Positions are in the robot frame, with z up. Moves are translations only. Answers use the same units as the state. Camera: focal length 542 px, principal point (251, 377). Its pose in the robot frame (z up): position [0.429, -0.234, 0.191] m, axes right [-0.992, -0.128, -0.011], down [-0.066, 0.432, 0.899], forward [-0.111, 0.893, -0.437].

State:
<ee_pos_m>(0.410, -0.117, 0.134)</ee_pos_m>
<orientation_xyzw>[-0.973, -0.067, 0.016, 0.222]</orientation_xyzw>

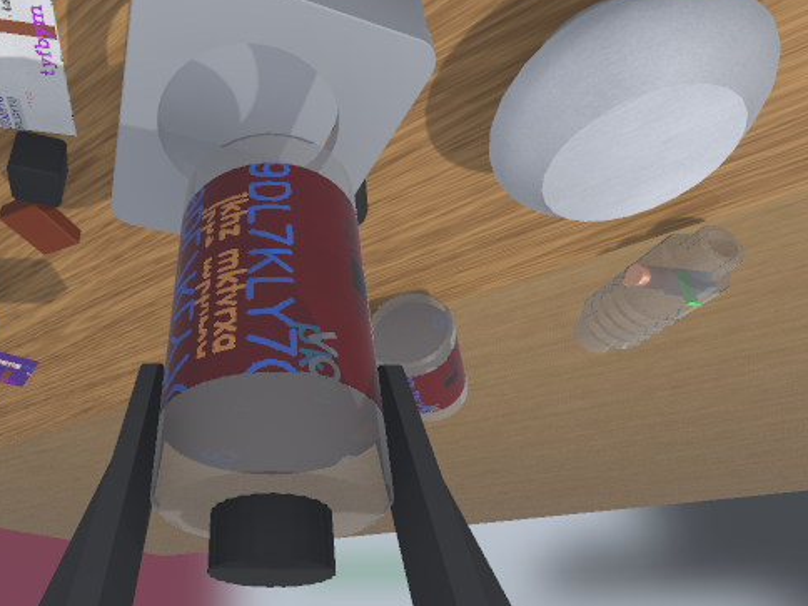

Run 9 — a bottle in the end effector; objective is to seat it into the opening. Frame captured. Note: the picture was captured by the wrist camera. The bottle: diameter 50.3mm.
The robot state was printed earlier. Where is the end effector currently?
(0.410, -0.117, 0.134)

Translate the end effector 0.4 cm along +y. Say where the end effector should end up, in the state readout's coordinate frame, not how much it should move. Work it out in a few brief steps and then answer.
Now at (0.410, -0.117, 0.134)
Move by (0.000, 0.004, 0.000)
x: 0.410 + 0.000 = 0.410
y: -0.117 + 0.004 = -0.113
z: 0.134 + 0.000 = 0.134
So: (0.410, -0.113, 0.134)
